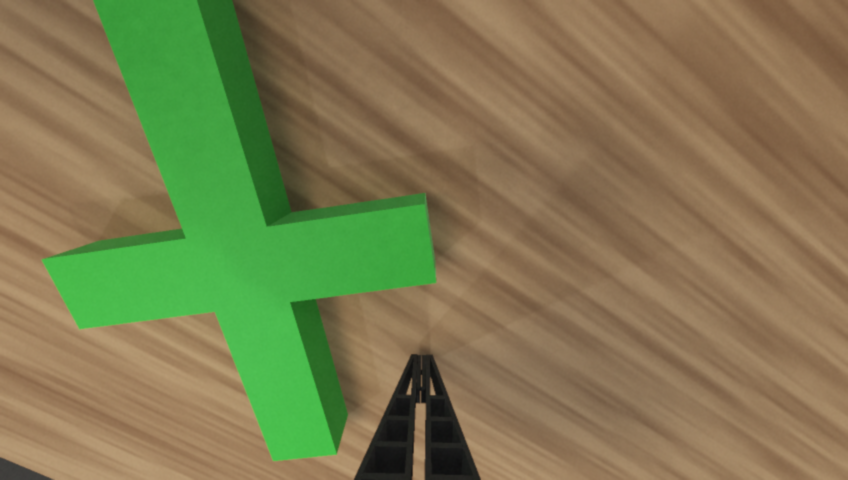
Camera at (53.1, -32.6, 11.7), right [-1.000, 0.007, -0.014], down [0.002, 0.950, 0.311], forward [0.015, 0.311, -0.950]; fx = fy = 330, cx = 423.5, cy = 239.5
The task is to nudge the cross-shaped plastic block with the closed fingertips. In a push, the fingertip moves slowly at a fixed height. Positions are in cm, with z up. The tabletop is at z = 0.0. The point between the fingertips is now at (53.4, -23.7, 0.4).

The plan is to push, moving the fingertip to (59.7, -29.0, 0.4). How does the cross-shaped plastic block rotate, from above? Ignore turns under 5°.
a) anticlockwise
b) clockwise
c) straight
c

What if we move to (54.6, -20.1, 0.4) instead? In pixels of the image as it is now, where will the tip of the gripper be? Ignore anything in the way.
(395, 428)

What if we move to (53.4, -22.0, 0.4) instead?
(422, 394)
